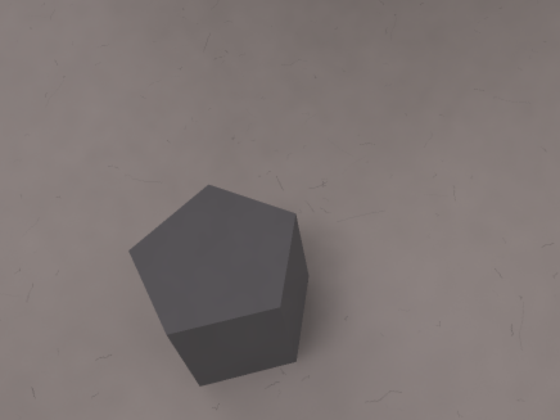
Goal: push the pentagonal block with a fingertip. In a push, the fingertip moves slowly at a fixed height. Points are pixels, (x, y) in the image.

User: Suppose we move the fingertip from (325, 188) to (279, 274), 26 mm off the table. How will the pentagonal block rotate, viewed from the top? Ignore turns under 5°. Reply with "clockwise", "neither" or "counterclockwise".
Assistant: clockwise

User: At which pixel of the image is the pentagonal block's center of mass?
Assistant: (229, 286)

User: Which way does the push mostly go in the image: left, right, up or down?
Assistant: down
